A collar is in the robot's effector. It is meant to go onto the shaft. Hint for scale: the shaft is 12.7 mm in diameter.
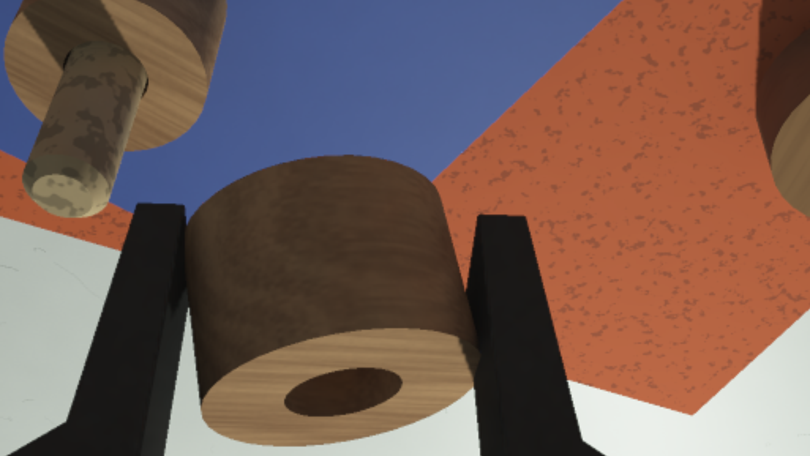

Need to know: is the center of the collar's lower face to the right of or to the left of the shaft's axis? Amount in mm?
33.0 mm right
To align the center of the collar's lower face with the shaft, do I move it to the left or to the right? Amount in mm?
33.0 mm left
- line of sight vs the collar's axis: 60°
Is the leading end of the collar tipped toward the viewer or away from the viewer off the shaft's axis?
toward
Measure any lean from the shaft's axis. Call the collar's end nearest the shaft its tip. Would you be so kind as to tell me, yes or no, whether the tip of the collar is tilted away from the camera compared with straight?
No
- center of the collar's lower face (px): [312, 229]
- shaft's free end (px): [62, 196]
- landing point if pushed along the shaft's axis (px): [322, 156]
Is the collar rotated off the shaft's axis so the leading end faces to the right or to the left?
left
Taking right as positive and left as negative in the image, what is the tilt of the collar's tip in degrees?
-17°
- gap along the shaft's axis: 13.4 mm
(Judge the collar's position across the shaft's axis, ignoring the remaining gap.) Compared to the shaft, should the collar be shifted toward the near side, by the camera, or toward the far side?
Toward the far side, 19.8 mm.
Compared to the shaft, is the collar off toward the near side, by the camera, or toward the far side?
Toward the near side, 19.8 mm.
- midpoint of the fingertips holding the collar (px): [329, 252]
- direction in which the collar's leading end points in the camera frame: [-0.16, -0.84, 0.52]
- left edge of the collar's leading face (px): [182, 231]
